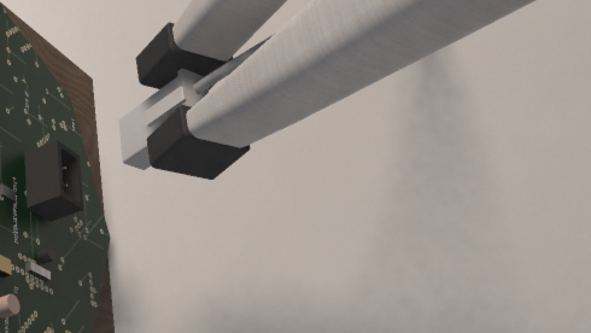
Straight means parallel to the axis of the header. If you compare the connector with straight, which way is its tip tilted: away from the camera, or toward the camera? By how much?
Away from the camera, 17.4 degrees
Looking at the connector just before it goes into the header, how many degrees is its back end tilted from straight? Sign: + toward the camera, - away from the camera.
+17.4°
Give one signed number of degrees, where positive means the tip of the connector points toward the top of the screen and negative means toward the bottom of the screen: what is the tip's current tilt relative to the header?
-10.4
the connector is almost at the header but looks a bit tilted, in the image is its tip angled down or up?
its tip is angled down.
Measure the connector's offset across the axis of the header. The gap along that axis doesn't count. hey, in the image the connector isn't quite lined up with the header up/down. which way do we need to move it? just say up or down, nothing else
down
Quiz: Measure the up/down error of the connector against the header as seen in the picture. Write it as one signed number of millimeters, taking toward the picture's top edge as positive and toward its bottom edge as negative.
+2 mm
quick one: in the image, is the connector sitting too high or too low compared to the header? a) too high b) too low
a
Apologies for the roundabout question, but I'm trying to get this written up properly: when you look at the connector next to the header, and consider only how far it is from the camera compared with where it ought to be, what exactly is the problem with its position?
It's too close to the camera
